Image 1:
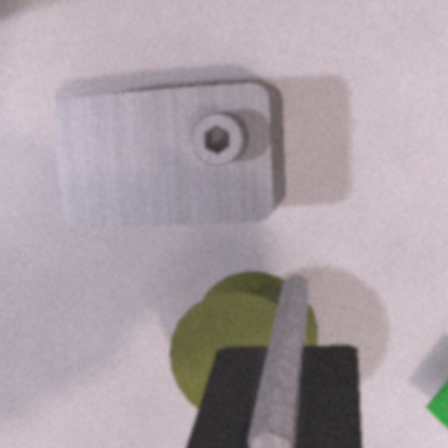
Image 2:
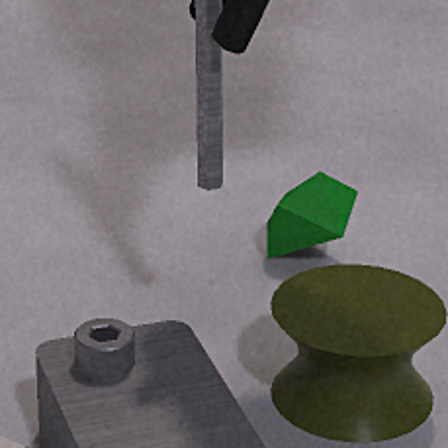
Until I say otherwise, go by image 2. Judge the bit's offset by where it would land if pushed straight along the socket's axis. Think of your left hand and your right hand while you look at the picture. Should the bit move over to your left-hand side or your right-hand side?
It should move over to the left-hand side.
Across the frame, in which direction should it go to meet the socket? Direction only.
left
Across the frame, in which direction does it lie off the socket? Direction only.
right
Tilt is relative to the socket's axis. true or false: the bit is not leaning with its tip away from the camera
true
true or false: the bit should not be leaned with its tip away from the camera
false
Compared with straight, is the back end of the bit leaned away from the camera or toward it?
Away from the camera
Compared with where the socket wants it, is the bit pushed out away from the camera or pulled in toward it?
Pushed out
